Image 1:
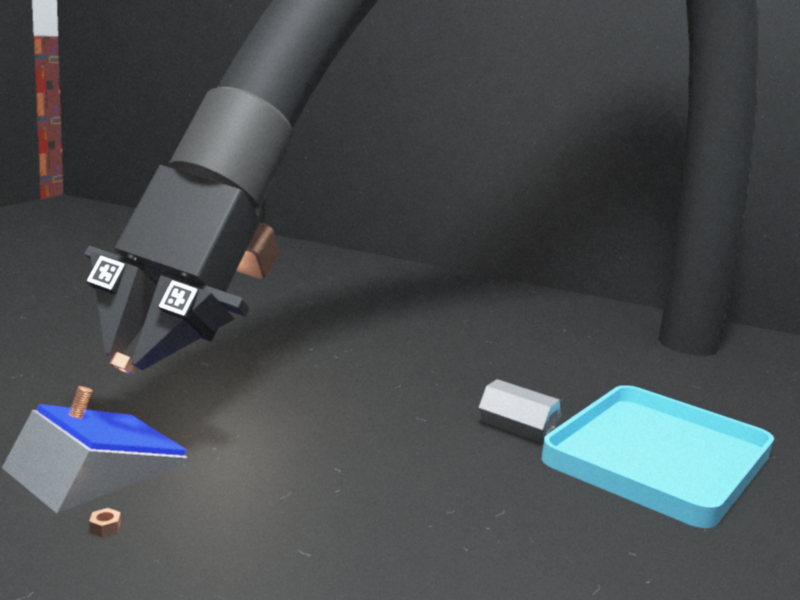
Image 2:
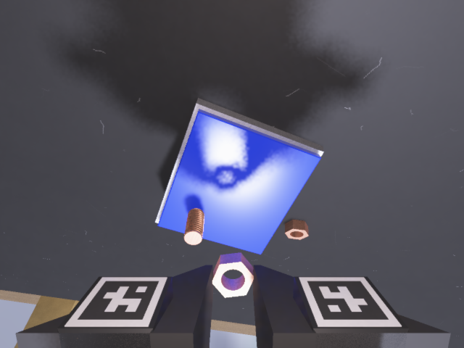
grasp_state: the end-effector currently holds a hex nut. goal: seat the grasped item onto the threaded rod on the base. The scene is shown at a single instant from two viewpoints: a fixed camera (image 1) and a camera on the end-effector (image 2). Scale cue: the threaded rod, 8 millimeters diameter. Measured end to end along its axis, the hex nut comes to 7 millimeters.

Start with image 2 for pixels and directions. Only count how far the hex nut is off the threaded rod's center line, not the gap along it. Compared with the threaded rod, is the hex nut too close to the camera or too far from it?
Too close
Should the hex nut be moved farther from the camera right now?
Yes
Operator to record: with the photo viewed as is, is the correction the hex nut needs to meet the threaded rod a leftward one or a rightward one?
Leftward
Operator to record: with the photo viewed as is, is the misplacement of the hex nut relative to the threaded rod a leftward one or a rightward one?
Rightward
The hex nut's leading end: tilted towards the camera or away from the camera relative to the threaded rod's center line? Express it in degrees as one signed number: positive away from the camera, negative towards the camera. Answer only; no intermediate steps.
17
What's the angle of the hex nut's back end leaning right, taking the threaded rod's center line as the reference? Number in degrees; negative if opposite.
-3
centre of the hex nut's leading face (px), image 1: [121, 369]
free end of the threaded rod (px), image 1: [85, 388]
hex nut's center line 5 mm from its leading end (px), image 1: [125, 361]
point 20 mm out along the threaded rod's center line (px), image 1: [97, 353]
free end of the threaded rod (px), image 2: [193, 238]
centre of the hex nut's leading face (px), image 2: [233, 269]
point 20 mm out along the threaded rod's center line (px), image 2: [187, 277]
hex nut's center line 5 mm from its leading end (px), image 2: [233, 276]
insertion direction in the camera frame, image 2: [-0.03, -0.50, 0.86]
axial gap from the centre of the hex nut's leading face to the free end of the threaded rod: 17 mm
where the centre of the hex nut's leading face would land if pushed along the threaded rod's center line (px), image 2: [231, 236]
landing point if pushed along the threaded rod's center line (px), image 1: [110, 399]
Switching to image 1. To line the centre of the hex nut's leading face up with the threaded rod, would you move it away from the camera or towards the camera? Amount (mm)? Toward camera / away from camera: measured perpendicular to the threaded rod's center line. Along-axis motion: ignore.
away, 8 mm
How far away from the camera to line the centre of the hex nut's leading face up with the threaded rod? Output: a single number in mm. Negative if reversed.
8
